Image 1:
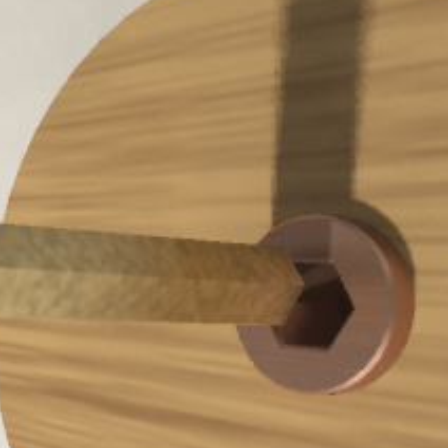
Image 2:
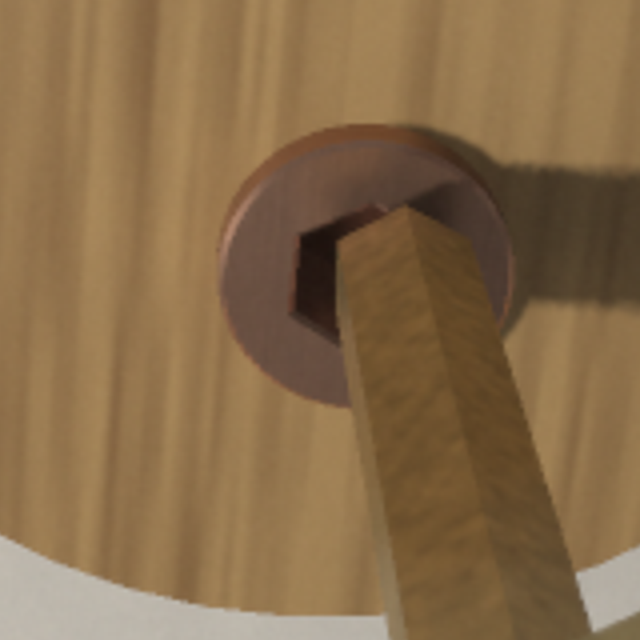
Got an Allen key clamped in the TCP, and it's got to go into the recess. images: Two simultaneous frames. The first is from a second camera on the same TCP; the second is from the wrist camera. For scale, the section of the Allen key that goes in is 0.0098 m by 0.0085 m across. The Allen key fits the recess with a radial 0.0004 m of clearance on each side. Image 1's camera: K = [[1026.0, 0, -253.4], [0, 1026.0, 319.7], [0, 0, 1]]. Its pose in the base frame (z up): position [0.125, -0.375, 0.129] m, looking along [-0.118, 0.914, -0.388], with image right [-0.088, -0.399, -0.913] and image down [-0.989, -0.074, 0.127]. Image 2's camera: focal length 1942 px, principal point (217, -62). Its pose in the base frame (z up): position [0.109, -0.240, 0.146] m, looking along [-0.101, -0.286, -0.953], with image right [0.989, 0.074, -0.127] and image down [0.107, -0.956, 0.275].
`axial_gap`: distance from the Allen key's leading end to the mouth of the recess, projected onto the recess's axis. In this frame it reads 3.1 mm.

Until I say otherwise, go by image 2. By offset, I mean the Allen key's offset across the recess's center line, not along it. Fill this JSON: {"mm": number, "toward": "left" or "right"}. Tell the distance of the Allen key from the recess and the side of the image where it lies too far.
{"mm": 2, "toward": "right"}

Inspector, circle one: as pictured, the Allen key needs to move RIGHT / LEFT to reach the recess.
Left

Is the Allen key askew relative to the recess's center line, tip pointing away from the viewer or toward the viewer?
toward

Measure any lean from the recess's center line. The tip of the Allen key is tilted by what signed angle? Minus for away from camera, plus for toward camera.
+3°

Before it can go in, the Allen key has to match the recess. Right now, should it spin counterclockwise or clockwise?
clockwise

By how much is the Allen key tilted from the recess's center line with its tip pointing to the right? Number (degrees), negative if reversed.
-1

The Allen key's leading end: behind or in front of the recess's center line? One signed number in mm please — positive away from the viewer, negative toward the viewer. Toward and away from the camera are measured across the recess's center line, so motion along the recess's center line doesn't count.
-2

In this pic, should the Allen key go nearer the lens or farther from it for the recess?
Farther
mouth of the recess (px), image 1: (305, 304)
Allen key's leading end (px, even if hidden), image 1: (267, 286)
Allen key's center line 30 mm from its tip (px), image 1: (57, 275)
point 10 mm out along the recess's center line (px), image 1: (239, 304)
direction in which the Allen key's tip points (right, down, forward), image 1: [0.90, 0.02, 0.44]
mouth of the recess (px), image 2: (366, 280)
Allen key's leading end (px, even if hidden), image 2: (401, 269)
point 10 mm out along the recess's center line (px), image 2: (378, 355)
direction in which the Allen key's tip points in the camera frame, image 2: [-0.02, -0.33, 0.95]
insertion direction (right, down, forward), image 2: [0.00, -0.29, 0.96]
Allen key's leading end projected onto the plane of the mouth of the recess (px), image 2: (397, 248)
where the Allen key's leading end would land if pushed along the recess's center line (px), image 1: (287, 287)
